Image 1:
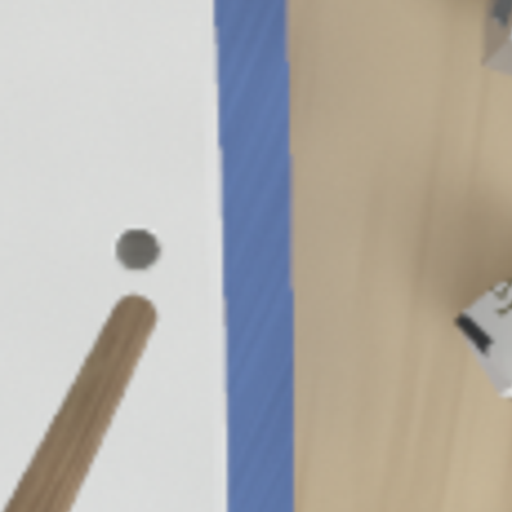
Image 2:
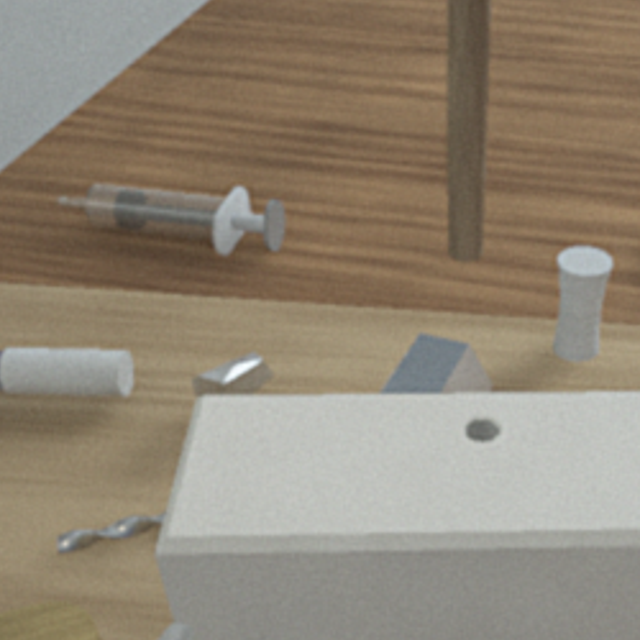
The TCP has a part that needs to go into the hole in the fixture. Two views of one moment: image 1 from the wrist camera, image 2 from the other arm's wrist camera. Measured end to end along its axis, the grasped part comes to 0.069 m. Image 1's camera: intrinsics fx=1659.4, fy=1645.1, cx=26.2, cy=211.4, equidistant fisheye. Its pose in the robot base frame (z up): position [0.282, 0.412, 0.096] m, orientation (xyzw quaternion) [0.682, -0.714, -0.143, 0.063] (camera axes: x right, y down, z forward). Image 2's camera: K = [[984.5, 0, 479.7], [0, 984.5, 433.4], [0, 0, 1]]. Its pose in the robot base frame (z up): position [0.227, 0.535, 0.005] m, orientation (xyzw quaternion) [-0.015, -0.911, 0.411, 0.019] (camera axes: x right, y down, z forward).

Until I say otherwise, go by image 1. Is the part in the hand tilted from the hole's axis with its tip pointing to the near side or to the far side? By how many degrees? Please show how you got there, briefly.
If it were straight, the part would be seen about 21° from end-on
It's seen about 23° from end-on
Its tail end leans 23 - 21 = 2° to the far side, so its tip points to the near side
=> Near side, 2°
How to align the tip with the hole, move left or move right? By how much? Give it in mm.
Left, 0.7 mm
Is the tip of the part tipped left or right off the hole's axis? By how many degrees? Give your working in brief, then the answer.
Tip at (134, 315)
30 mm back along its center line: (75, 435)
If it were straight, that would be at (119, 437)
The difference has a component of 43.9 px left
At about 11.61 px/mm, that's 43.9 / 11.61 = 3.8 mm
Its tail end leans asin(3.8 / 30) = 7° that way, so its tip points right
=> Right, 7°
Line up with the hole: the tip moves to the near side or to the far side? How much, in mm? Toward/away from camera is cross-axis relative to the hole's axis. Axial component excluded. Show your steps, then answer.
Image 1: tip at (134, 315), hole at (137, 250)
Image 2: tip at (465, 251), hole at (481, 428)
Let g be the gap along the axis, d the offset away from image 1's camera, and s the offset to the right in image 1
s ≈ 0.7 mm
In image 1 it looks 6.7 mm out along the axis: 0.32 g + 0.95 d - 0.01 s = 6.7
In image 2 it looks 23.5 mm out along the axis: 0.75 g - 0.06 d + 0.65 s = 23.5
Solving: g = 30.5 mm, d = -3.2 mm
=> Far side, 3.2 mm
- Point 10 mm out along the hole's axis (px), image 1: (133, 277)
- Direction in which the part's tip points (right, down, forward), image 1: [0.23, -0.29, 0.93]
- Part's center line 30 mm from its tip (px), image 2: (468, 32)
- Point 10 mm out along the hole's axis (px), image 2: (483, 376)
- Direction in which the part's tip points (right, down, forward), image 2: [-0.02, 0.66, 0.75]
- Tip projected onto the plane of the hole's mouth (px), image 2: (462, 423)
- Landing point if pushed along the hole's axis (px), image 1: (145, 228)
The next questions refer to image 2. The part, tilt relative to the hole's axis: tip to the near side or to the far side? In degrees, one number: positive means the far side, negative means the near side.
7
